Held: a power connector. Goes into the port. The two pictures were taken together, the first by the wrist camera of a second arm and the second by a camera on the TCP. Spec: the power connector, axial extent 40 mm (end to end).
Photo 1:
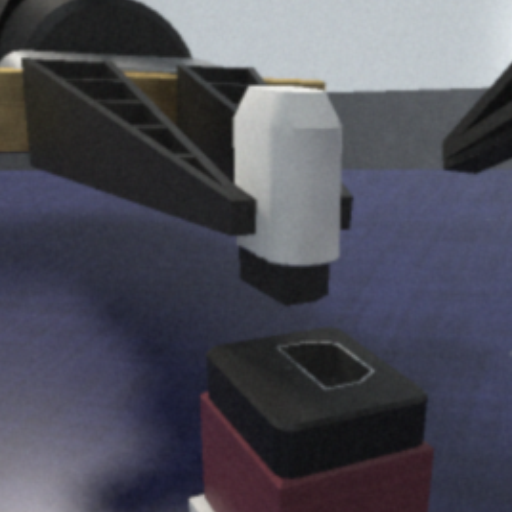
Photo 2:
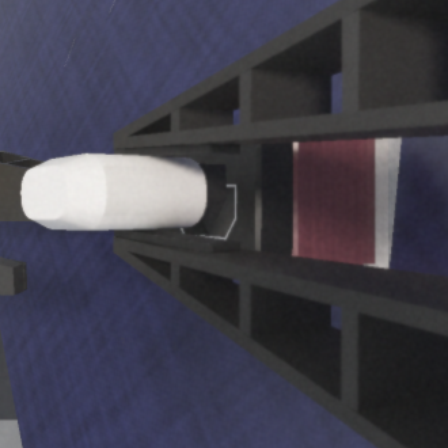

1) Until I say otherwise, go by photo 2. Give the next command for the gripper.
Swing the power connector's tail end 3° farther from the camera, pivoting on its tip. Shift the power connector 4.2 mm down in the image and 11.4 mm farther from the camera. Then slide it straight in.
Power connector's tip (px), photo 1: [286, 289]
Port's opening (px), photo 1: [327, 362]
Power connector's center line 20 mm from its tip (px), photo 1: [286, 192]
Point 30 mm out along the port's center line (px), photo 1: [332, 219]
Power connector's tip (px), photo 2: [193, 193]
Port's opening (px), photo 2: [204, 211]
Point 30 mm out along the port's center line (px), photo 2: [102, 210]
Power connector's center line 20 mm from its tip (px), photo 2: [122, 193]
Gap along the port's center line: 12.9 mm
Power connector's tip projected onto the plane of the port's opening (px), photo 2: [236, 194]
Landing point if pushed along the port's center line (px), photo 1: [286, 345]
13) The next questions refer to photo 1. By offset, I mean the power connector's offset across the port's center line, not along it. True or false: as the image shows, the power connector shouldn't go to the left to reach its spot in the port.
True
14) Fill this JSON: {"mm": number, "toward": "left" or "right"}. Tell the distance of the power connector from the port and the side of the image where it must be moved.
{"mm": 8.9, "toward": "right"}
